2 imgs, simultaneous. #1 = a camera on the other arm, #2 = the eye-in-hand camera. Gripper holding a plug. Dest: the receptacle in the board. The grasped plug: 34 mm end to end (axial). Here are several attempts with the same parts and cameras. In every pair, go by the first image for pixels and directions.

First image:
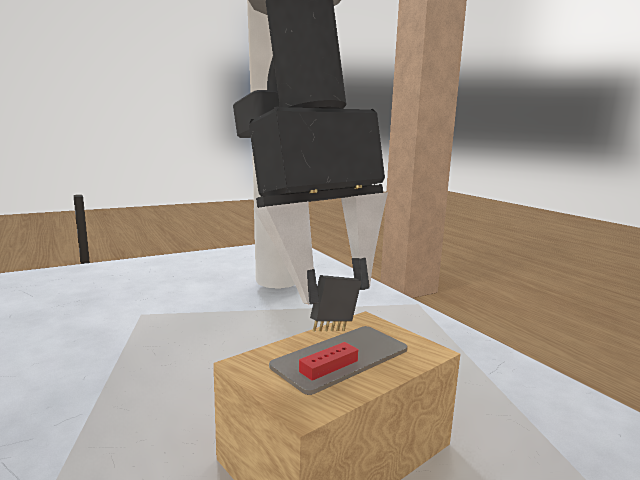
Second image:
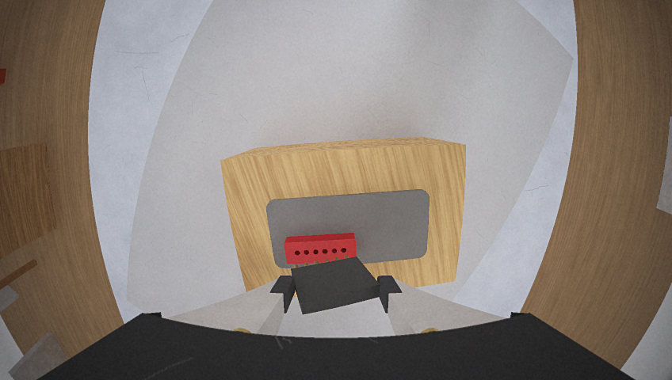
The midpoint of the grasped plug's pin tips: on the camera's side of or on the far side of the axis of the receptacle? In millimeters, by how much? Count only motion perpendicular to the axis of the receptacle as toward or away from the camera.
far side, 2.6 mm
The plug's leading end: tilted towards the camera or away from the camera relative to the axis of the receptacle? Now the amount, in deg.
towards, 11 deg
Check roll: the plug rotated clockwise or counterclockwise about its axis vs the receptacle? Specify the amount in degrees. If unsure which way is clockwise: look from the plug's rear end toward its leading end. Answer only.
0 deg
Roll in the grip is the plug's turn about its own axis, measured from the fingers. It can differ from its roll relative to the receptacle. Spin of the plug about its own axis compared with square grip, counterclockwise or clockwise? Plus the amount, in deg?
counterclockwise, 4 deg
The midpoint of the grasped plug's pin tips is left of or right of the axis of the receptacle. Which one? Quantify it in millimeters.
left, 0.8 mm
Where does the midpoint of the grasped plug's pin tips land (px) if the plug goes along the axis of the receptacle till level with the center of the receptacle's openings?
[328, 352]
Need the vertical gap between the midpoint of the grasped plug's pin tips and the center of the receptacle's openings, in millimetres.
14.8 mm

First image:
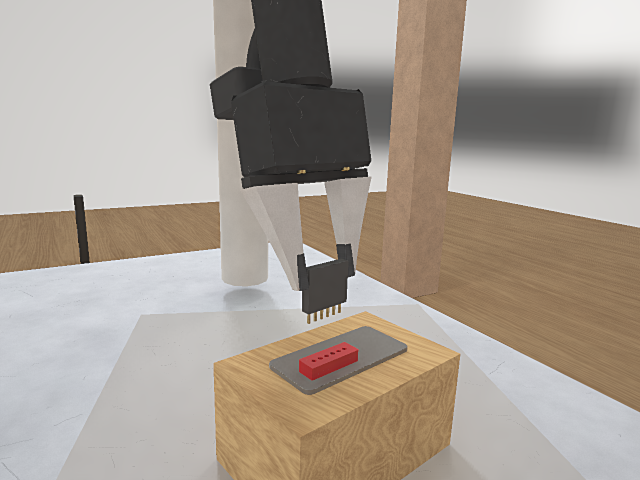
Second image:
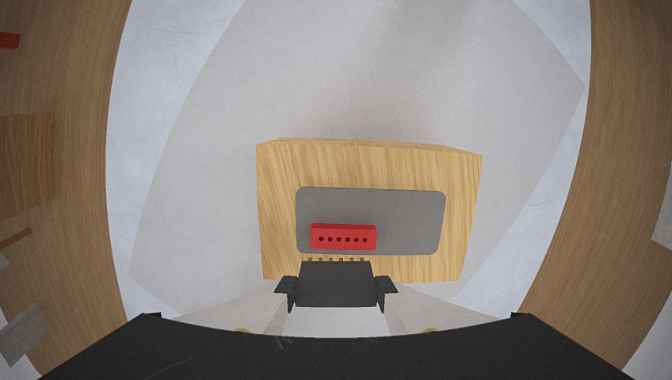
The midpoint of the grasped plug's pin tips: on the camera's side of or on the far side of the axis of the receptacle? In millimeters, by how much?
camera's side, 1.9 mm
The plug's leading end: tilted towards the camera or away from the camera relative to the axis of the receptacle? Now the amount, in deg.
0 deg
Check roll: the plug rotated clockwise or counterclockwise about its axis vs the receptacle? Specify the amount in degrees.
counterclockwise, 2 deg
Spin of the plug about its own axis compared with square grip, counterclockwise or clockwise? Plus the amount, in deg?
0 deg
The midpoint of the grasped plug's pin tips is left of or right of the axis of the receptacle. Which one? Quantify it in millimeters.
left, 4.0 mm
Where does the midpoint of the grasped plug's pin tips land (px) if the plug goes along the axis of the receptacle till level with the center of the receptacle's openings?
[323, 355]
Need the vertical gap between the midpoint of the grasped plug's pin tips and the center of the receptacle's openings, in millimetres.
25.6 mm

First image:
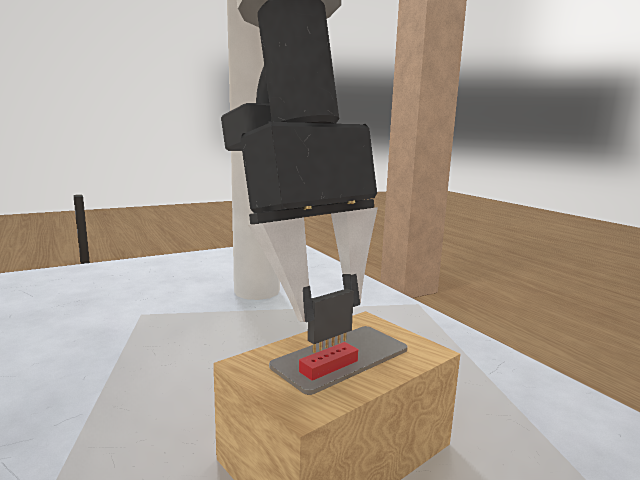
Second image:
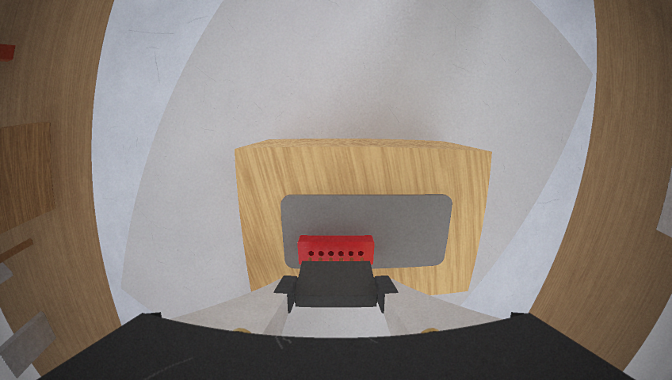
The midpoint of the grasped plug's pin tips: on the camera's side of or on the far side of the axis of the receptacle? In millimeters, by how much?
0.0 mm
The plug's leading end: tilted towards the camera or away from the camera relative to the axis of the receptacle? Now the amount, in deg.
0 deg
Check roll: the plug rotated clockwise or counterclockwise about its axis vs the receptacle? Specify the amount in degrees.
0 deg
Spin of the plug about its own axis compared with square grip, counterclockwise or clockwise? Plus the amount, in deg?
0 deg
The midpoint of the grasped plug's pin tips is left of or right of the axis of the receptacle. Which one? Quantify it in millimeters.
0.0 mm
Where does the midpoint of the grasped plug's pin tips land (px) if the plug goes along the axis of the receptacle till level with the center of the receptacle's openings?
[329, 354]
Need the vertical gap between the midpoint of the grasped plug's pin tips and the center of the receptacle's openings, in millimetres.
5.6 mm

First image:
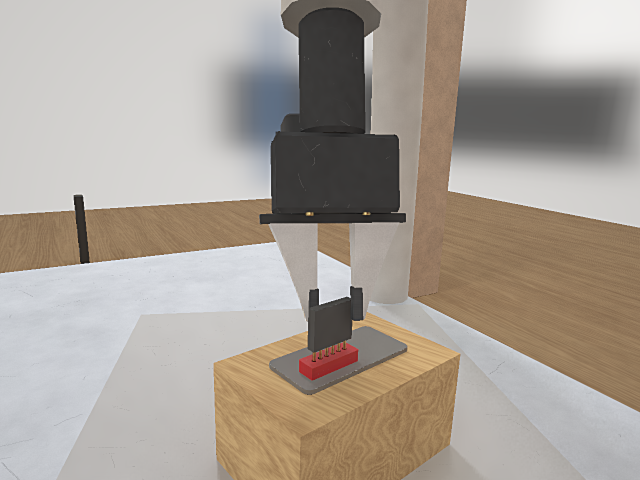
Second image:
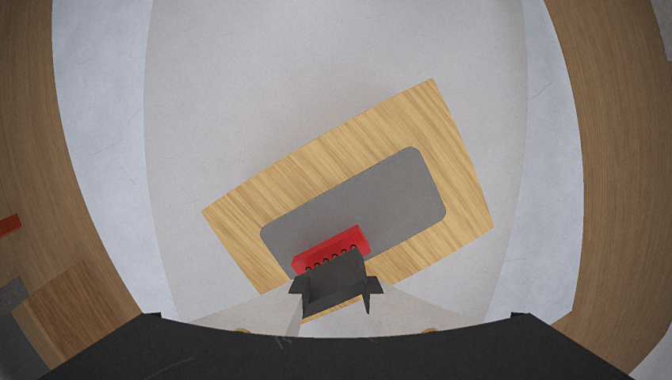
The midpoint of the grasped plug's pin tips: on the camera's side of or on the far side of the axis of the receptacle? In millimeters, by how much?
0.0 mm
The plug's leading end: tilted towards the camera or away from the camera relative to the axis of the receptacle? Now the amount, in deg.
0 deg
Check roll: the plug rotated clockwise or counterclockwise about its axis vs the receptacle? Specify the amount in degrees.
0 deg
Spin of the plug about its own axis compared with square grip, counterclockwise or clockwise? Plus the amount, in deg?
counterclockwise, 30 deg
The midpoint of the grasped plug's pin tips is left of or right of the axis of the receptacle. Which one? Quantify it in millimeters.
0.0 mm
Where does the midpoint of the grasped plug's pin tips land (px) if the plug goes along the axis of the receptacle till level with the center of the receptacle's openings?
[329, 354]
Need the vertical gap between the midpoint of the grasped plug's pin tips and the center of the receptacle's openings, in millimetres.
0.2 mm
